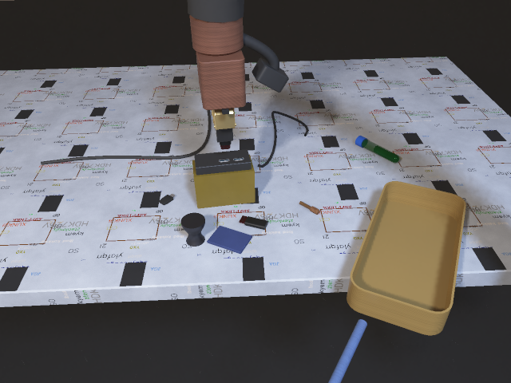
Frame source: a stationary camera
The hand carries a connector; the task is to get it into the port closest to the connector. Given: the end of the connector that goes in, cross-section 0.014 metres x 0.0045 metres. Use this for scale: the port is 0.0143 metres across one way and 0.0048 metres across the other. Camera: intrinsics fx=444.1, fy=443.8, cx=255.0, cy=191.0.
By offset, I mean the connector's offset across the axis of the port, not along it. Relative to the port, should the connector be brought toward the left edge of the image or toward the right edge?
It should be brought toward the left edge.
